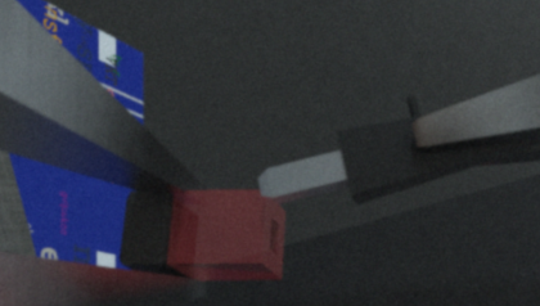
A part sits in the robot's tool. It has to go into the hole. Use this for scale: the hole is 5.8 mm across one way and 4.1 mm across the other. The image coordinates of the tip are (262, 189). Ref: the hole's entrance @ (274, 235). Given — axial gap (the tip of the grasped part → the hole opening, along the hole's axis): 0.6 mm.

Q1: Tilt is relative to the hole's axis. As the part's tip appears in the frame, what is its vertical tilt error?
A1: Tip tilted down

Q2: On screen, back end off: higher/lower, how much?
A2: Higher, 13°

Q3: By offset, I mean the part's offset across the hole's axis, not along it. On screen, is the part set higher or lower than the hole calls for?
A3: higher

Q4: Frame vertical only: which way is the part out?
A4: Toward the top

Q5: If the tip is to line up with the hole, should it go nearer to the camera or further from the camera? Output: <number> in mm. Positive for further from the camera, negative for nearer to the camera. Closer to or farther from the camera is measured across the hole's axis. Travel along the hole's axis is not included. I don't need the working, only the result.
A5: 7.0

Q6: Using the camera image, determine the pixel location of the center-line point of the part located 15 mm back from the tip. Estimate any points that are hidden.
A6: (350, 167)

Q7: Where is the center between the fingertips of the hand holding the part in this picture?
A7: (417, 147)

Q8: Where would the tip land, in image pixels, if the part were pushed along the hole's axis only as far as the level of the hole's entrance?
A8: (258, 189)

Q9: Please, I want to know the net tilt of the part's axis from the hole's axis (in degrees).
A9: 13
